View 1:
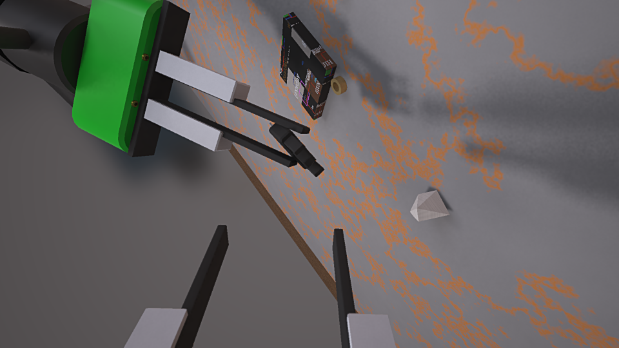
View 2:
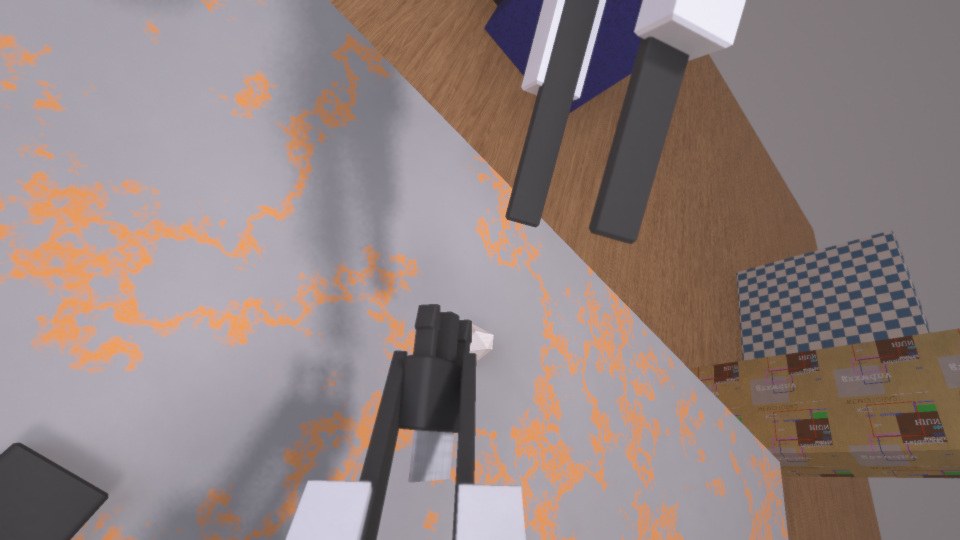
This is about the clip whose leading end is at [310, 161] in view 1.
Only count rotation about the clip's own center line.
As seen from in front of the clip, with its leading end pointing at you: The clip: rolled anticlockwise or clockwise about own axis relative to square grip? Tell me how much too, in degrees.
29° clockwise
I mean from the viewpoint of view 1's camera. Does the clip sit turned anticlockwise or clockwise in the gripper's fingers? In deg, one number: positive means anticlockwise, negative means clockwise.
-29
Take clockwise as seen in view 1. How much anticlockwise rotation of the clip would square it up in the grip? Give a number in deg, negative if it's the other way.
29
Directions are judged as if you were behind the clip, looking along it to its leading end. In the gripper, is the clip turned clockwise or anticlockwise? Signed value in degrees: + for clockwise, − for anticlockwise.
-29
